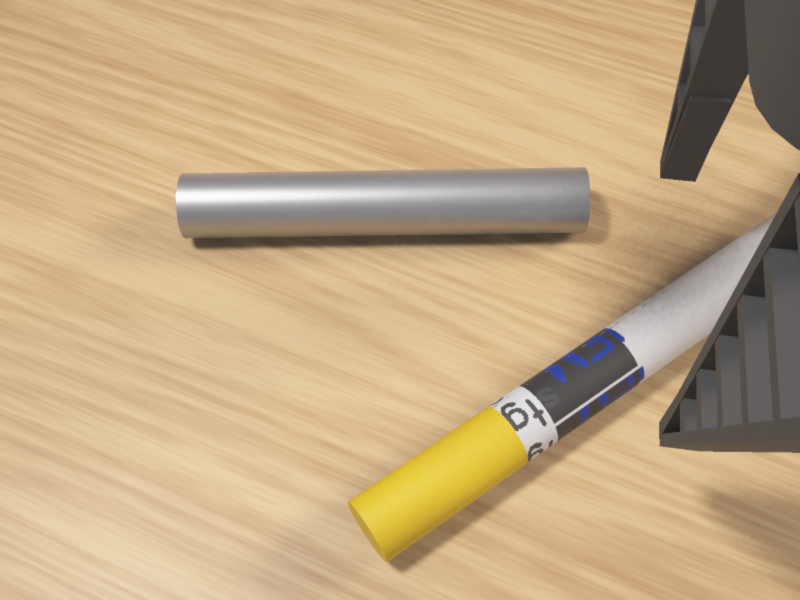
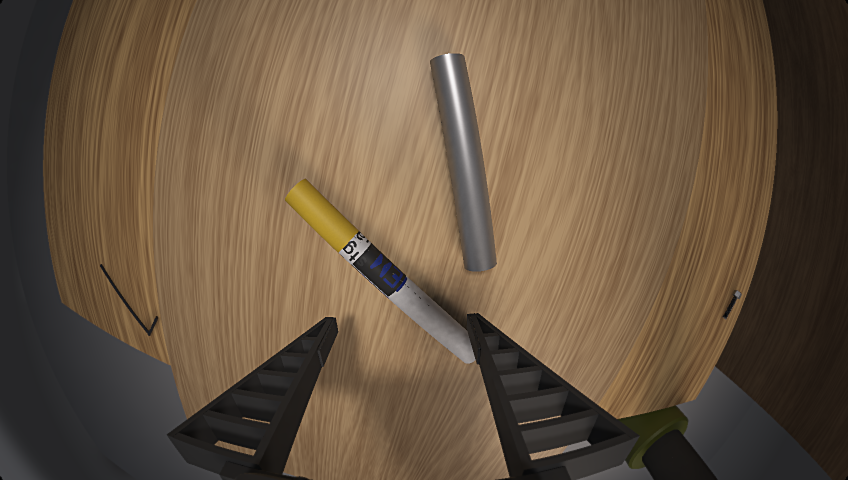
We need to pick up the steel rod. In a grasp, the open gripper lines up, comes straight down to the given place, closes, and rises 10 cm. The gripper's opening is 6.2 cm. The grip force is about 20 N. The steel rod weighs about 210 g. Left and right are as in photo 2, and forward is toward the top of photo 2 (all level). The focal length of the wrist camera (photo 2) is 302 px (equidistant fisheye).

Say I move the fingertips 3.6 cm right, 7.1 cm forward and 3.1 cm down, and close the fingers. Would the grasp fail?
No

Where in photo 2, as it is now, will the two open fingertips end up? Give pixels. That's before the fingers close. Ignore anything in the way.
(411, 168) and (527, 167)
